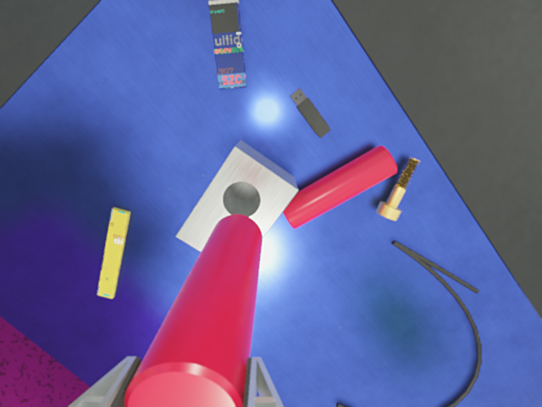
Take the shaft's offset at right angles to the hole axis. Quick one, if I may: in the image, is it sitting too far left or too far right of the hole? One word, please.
right

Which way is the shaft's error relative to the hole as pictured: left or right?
Right

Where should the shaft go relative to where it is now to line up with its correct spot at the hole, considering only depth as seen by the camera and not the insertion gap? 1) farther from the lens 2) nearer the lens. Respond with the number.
1
